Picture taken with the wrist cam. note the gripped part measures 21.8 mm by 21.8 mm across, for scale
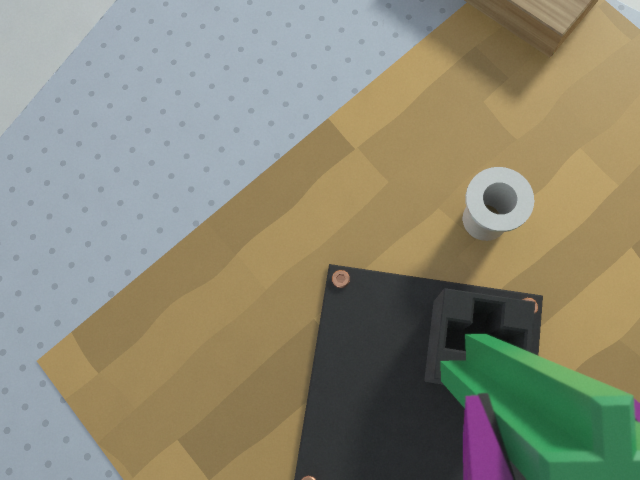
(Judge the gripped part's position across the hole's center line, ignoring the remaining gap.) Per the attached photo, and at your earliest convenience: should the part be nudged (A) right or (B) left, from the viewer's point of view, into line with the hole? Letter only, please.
A

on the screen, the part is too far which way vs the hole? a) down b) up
a

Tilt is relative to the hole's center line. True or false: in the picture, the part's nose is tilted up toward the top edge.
True

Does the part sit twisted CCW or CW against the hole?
It sits twisted 10.5° CCW.

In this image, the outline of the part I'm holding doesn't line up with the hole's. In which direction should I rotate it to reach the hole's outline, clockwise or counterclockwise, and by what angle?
Clockwise, 10.5°.
